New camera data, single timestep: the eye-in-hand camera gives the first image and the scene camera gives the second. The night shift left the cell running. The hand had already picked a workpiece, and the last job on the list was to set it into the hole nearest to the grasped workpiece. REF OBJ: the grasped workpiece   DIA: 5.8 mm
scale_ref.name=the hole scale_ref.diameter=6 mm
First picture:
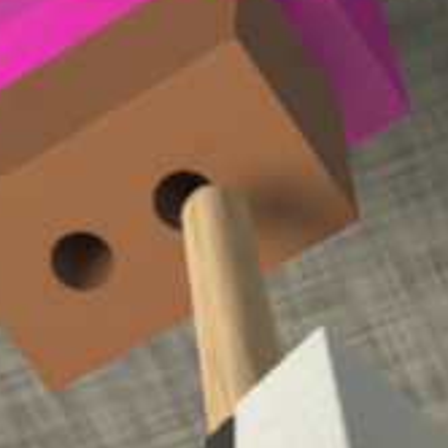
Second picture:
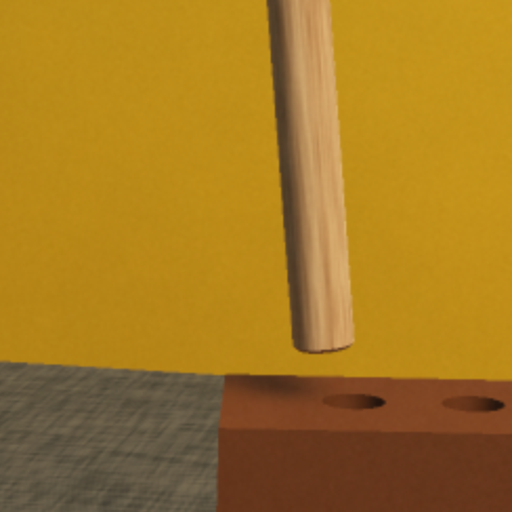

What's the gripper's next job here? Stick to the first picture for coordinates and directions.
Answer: Tilt the workpiece's rear end 5 degrees to the left and 4 degrees further from the camera, pivoting on its tip. Move the workpiece 3 mm to the left and 1 mm further from the camera. Then slide it straight in.
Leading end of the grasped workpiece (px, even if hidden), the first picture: [215, 215]
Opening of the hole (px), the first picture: [185, 201]
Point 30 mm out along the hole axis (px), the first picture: [171, 386]
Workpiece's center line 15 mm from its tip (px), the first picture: [229, 291]
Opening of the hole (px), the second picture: [353, 401]
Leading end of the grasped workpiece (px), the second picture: [323, 347]
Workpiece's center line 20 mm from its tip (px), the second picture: [308, 134]
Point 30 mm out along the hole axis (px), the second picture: [364, 81]
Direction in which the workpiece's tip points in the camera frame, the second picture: [0.06, 0.99, 0.14]
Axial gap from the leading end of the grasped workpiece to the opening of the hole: 5 mm
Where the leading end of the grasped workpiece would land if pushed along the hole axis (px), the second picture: [322, 399]
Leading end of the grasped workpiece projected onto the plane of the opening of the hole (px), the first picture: [216, 190]
